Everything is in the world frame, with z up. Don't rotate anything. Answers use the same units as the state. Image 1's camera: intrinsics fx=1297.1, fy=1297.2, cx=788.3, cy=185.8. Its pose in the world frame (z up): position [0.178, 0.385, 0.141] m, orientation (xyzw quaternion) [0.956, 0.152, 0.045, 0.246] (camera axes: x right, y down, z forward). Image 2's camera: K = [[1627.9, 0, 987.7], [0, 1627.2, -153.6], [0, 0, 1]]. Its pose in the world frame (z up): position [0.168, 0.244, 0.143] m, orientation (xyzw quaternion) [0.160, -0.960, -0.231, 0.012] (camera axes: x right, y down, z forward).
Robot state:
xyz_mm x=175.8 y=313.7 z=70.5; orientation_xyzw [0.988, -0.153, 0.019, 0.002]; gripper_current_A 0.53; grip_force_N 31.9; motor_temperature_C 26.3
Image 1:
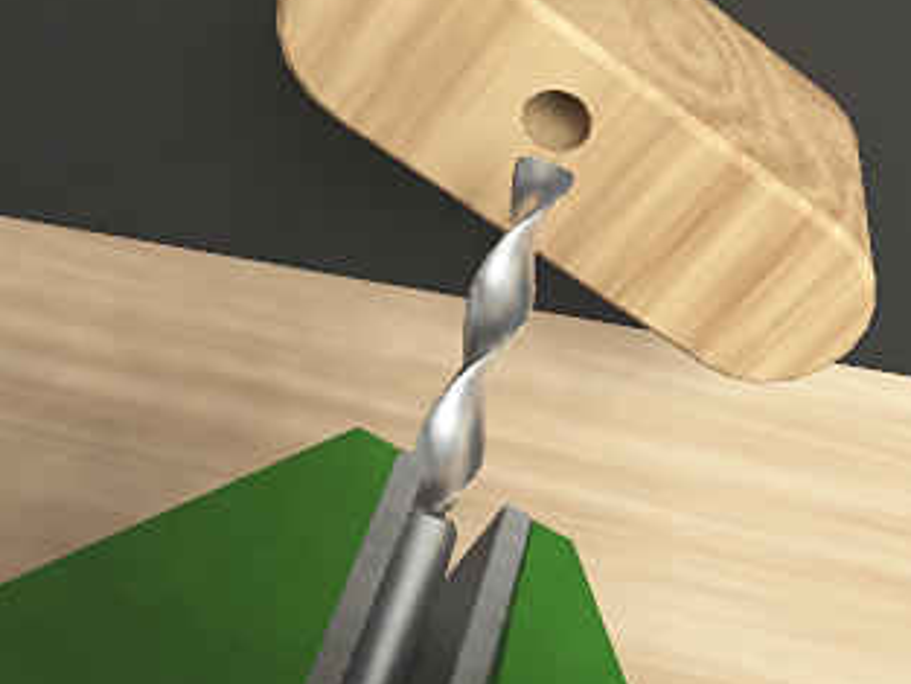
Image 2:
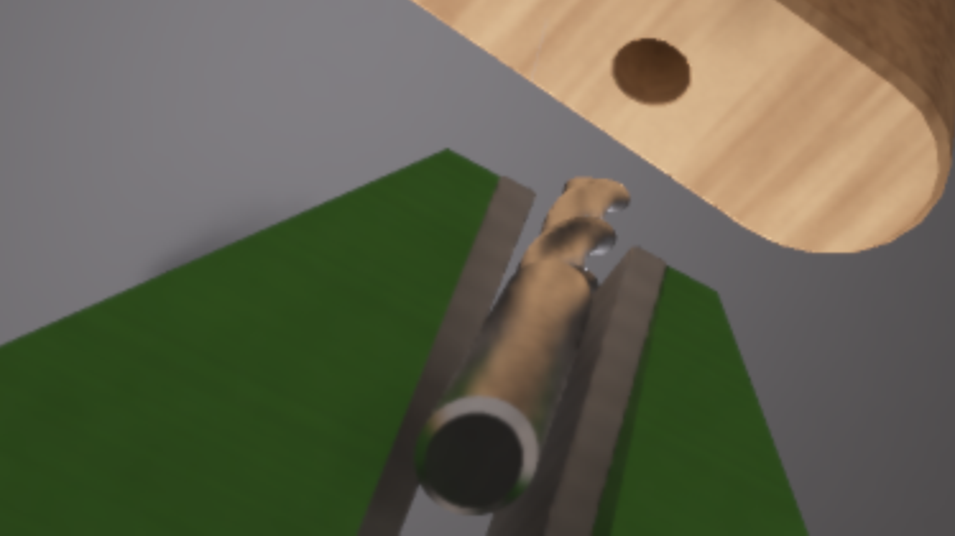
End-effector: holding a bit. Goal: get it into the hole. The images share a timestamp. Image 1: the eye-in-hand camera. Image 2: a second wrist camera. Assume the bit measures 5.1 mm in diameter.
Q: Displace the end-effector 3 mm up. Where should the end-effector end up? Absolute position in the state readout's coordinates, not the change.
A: x=175.8 y=313.7 z=73.5

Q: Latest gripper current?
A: 0.53 A

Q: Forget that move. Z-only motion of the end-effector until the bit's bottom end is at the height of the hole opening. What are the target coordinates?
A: x=175.8 y=313.7 z=57.3
